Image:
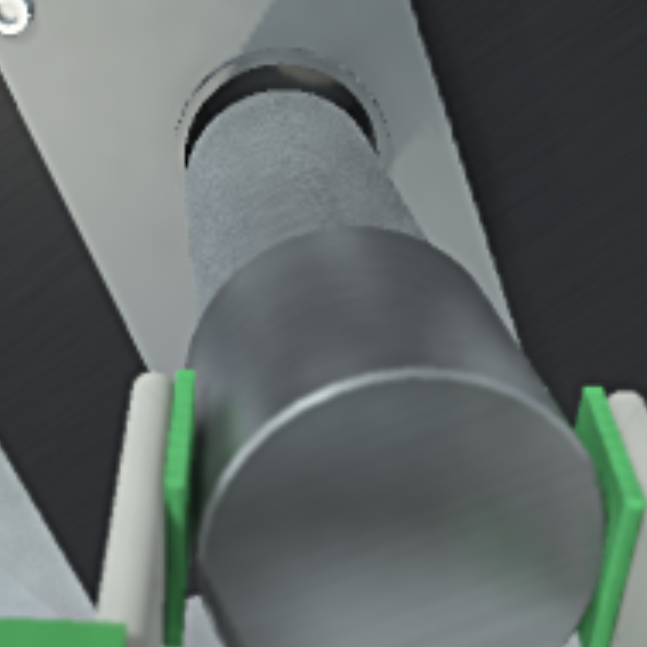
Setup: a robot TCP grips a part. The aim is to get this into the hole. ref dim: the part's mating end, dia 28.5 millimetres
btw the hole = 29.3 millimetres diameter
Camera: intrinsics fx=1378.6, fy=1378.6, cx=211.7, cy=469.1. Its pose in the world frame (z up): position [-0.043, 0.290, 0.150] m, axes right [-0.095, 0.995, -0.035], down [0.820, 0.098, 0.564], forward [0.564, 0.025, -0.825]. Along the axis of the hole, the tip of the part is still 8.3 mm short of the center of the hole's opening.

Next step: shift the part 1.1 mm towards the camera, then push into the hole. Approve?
No. Tilt the part's tail end 5° left and 7° away from the camera, pivoting on its tip. Then make that move, and slide it straight in.

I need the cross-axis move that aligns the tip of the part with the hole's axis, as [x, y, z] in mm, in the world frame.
[-1.1, -0.1, 0.0]

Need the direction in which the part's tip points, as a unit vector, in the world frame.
[0.13, -0.07, -0.99]

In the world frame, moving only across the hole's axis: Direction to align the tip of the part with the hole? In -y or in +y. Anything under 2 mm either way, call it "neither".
neither
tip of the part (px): [280, 188]
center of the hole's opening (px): [280, 159]
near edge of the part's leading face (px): [278, 90]
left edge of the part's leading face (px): [184, 192]
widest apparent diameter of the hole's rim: 193 px
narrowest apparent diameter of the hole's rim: 182 px
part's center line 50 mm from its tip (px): [320, 307]
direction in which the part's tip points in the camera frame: [-0.05, -0.46, 0.89]
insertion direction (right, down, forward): [0.04, -0.56, 0.83]
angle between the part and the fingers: 8°
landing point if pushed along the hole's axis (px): [280, 166]
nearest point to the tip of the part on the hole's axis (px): [281, 180]
